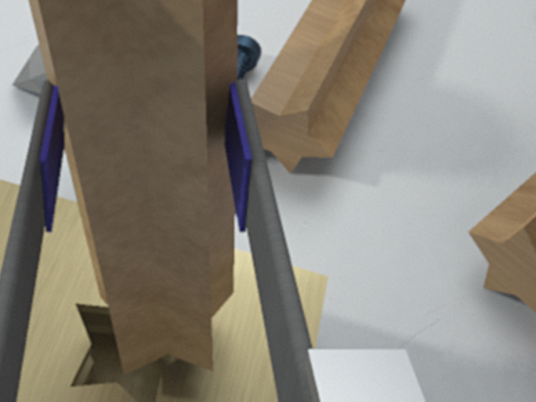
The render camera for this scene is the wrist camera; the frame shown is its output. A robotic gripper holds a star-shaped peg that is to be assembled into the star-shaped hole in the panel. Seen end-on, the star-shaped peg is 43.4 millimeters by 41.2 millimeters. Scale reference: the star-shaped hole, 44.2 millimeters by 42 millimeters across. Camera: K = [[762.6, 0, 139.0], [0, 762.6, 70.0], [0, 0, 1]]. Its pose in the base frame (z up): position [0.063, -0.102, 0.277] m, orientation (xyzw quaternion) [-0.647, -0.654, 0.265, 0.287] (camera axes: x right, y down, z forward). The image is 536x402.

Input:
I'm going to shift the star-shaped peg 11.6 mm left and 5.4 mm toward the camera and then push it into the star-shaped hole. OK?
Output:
No. Swing the star-shaped peg's tail end 4.8° right and 4.2° toward the camera, pivoting on its tip. Twist it 18.4° clockwise, as seen from its tail end. Then make that move, and slide it straight in.

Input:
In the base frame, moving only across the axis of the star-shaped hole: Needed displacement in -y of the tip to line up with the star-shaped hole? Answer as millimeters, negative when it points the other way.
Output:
11.8

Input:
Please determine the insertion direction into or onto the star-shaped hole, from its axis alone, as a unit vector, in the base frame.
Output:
[-0.10, 0.03, -0.99]

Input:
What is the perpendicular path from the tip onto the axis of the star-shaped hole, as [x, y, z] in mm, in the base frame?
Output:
[5.0, -11.8, -0.9]

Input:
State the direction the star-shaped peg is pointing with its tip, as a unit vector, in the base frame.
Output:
[-0.03, 0.11, -0.99]
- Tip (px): (167, 315)
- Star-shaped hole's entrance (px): (130, 344)
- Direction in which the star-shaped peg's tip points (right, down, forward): [0.08, 0.70, 0.71]
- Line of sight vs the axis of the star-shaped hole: 20.4°
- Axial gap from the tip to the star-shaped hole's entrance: 10.7 mm
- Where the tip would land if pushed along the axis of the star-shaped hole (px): (166, 328)
